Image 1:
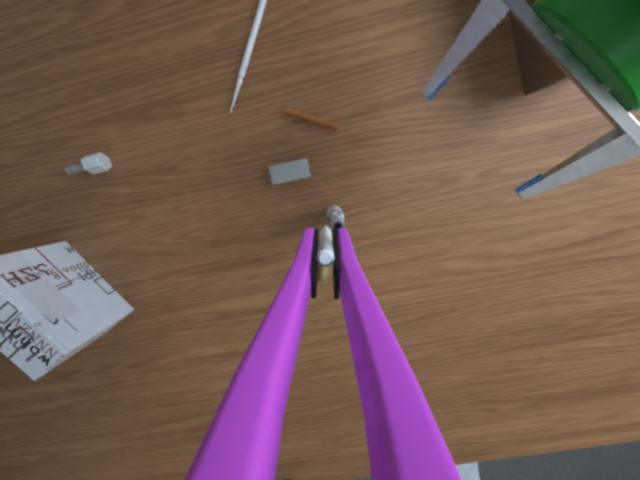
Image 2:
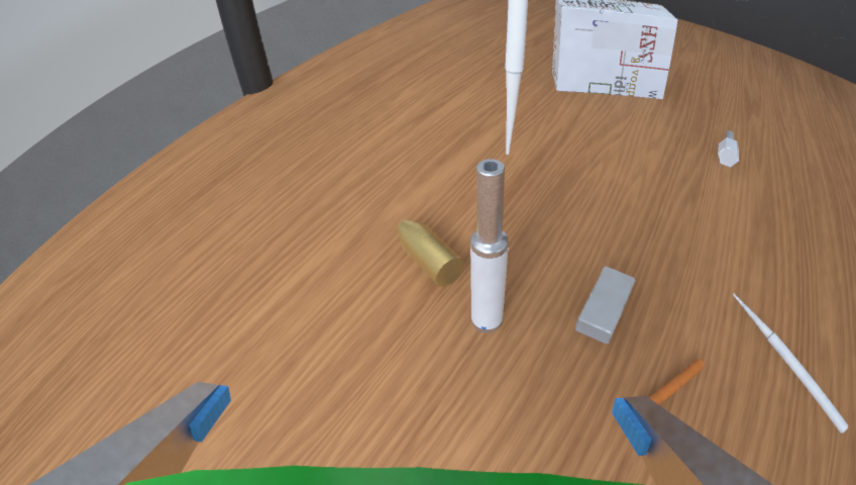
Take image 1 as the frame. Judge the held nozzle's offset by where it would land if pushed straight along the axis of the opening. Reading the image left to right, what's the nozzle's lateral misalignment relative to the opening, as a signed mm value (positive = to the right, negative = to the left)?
-9.5 mm

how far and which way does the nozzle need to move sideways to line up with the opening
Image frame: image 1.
9.5 mm right

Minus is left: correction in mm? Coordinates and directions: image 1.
9.5 mm

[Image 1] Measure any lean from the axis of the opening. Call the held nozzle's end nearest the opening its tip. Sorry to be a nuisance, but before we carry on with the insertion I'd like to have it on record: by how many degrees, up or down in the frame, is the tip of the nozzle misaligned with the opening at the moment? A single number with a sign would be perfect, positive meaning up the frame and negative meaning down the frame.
-3°

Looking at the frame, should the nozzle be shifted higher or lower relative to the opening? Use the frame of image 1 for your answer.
Lower

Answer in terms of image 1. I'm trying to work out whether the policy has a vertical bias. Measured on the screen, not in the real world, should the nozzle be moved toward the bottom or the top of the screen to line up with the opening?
Bottom
